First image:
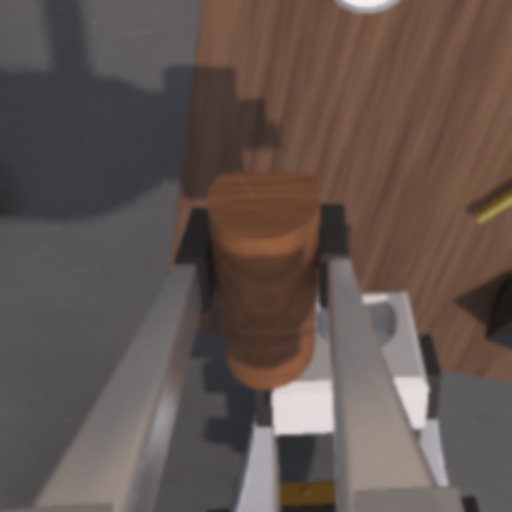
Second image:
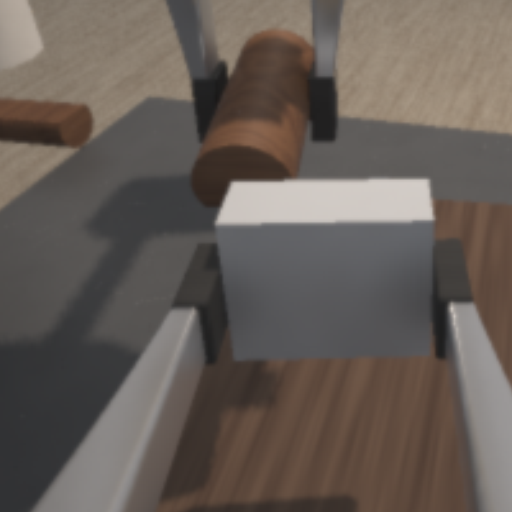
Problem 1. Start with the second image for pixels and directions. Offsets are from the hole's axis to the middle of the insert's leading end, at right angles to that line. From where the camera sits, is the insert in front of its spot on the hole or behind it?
in front
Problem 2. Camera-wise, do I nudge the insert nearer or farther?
farther
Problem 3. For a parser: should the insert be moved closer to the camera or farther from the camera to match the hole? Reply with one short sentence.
It should be moved farther from the camera.
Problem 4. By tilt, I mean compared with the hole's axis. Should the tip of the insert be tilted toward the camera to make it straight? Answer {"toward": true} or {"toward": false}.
{"toward": true}
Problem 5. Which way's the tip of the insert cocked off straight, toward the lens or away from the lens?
Away
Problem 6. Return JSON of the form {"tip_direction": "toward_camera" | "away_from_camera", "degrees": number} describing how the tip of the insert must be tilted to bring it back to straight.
{"tip_direction": "toward_camera", "degrees": 11}
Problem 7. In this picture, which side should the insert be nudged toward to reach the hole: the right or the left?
It should be nudged toward the right.
